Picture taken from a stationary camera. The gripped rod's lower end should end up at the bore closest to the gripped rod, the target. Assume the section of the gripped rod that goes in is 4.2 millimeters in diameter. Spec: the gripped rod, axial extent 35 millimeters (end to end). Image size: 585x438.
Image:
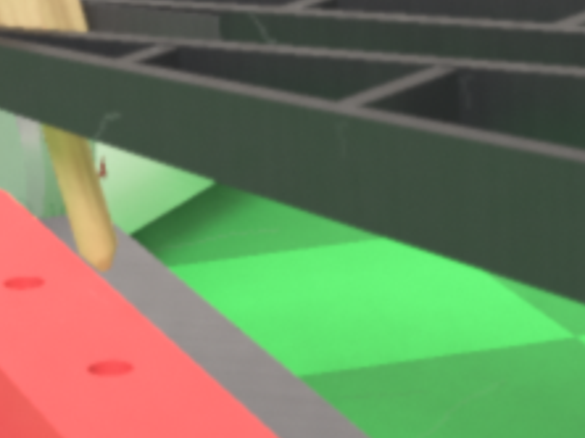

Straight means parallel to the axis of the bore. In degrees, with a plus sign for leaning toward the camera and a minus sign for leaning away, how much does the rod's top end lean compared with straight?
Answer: +9°
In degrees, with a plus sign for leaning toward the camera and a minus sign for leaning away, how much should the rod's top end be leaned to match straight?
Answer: -9°
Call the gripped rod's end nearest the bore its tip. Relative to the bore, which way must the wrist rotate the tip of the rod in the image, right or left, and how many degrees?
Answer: Left, 13 degrees
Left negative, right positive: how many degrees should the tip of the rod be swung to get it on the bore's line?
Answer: -13°
